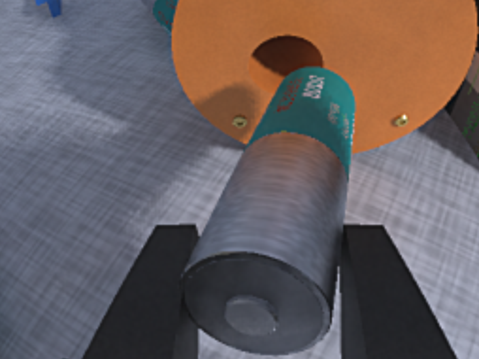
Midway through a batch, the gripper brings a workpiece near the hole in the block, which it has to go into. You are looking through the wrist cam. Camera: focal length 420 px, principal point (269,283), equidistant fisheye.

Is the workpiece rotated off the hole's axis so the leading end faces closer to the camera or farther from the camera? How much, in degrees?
19° farther
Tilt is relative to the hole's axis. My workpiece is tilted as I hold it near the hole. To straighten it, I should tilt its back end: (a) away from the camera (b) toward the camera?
a
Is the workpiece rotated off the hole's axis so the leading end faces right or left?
Right
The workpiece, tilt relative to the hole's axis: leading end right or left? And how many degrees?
11° right
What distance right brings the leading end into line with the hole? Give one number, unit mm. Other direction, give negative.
-6.1
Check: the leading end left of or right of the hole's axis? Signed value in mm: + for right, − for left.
6.1
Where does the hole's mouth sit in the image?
(285,66)
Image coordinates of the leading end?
(315,103)
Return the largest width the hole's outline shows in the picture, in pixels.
75
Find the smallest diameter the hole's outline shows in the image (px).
59
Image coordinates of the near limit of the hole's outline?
(279,35)
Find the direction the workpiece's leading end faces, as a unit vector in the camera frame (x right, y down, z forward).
[0.20, -0.72, 0.67]
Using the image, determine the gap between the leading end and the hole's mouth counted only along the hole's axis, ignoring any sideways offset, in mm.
18.7
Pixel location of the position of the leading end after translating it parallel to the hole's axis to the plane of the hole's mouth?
(306,64)
